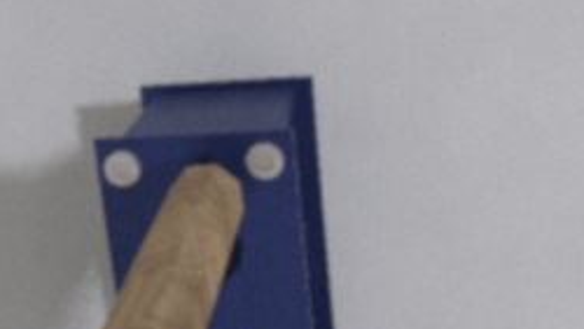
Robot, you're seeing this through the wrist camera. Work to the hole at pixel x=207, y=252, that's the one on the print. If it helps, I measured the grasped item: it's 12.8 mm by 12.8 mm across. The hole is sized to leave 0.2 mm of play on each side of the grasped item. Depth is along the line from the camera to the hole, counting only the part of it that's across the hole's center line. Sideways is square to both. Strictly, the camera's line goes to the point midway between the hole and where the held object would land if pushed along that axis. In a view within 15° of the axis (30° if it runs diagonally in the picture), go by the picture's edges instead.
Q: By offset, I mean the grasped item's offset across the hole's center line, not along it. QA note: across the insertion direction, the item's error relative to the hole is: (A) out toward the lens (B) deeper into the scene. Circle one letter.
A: A

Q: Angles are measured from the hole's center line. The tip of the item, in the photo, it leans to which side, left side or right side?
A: left
